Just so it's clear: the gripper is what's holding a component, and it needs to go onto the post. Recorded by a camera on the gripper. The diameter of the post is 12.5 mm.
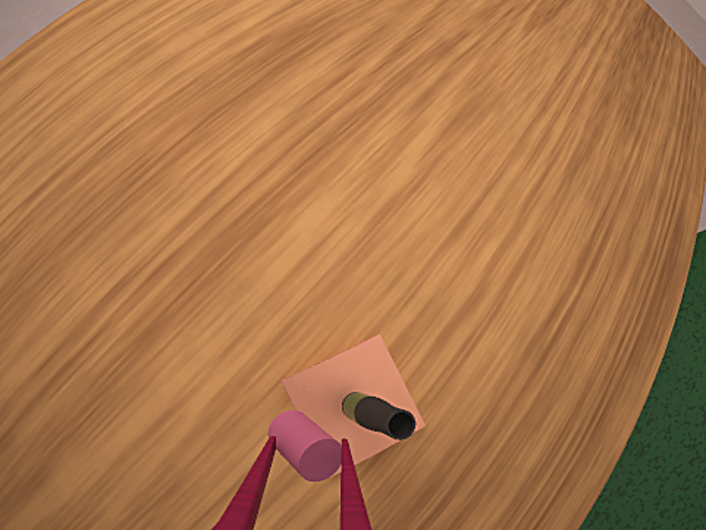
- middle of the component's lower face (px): (288, 429)
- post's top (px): (401, 425)
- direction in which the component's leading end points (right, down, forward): [-0.56, 0.00, 0.83]
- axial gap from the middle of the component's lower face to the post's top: 3.9 mm
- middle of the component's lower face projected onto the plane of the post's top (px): (288, 428)
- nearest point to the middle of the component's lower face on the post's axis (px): (404, 426)
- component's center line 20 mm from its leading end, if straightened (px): (293, 440)
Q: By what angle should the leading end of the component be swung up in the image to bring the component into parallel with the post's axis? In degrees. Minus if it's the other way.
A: -17.1
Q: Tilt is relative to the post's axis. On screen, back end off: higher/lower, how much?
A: Lower, 17.1°
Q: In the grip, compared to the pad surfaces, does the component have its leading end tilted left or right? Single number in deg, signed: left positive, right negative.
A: 33.1
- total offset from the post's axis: 43.3 mm
